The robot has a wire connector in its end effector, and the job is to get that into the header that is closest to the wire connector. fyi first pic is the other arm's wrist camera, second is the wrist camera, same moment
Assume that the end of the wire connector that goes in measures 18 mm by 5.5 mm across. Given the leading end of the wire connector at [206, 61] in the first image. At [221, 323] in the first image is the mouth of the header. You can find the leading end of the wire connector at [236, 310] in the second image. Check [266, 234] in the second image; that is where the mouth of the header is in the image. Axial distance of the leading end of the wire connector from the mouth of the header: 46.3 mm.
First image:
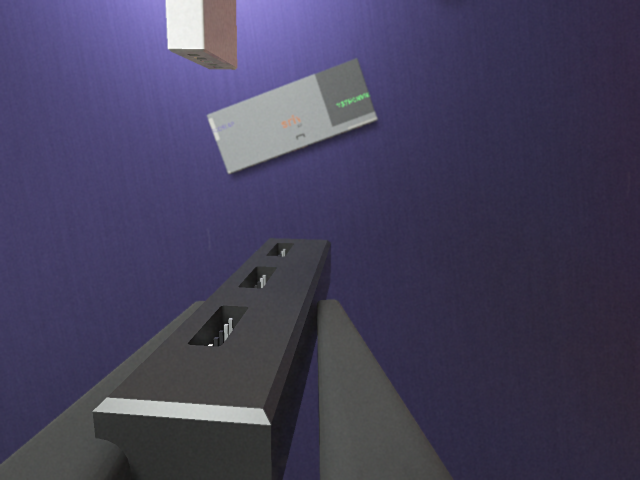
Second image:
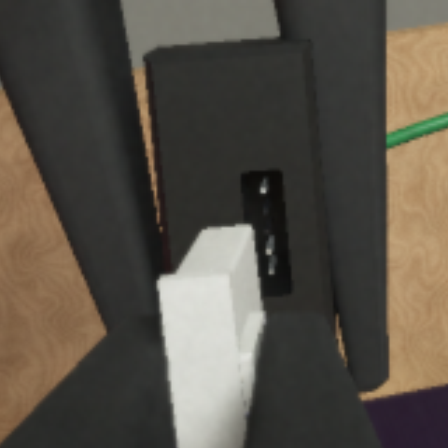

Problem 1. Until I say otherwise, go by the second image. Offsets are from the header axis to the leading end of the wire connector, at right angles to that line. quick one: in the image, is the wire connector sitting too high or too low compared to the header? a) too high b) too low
a

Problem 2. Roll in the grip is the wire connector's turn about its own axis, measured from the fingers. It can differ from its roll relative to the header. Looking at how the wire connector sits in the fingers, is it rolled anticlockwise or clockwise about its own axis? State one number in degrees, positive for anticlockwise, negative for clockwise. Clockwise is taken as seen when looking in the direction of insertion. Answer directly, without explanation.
5

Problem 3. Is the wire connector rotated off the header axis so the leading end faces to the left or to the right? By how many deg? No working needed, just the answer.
Right, 1 degree

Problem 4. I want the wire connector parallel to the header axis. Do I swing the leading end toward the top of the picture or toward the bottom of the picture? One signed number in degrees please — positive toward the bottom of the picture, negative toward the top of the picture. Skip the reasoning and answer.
-1

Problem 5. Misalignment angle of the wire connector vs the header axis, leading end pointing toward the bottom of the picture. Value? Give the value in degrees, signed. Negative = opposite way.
1
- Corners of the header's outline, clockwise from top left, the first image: [221, 305], [249, 306], [220, 346], [186, 344]
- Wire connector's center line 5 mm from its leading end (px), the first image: [205, 28]
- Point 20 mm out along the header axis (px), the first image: [217, 219]
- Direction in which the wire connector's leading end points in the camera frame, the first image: [-0.03, 0.97, 0.23]
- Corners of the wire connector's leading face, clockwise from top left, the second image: [200, 229], [252, 223], [271, 390], [219, 395]
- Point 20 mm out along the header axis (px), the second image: [257, 271]
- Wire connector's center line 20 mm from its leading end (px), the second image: [213, 373]
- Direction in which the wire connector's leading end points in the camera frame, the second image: [0.01, -0.10, 0.99]
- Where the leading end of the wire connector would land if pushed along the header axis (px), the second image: [262, 213]
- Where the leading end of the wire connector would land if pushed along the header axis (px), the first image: [217, 330]
